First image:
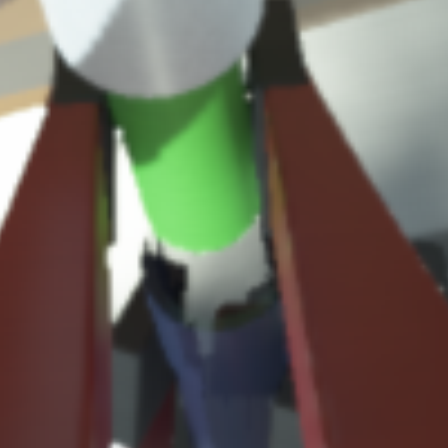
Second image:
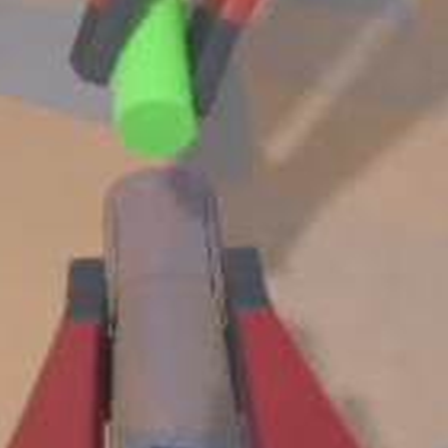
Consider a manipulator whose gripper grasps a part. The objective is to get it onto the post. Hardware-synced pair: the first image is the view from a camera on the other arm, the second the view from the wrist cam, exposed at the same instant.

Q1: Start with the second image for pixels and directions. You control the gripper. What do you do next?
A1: It's lined up and straight, so guide it straight on.
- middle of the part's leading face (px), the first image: [216, 256]
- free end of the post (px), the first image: [201, 192]
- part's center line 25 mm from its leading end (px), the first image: [235, 334]
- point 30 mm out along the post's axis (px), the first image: [226, 297]
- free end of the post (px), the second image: [154, 127]
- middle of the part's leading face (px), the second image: [159, 203]
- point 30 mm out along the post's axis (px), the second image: [163, 264]
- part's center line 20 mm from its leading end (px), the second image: [166, 303]
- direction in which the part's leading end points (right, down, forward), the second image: [-0.06, -0.69, 0.72]
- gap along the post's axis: 17.4 mm
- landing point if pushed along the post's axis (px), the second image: [154, 127]
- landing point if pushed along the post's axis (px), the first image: [201, 192]
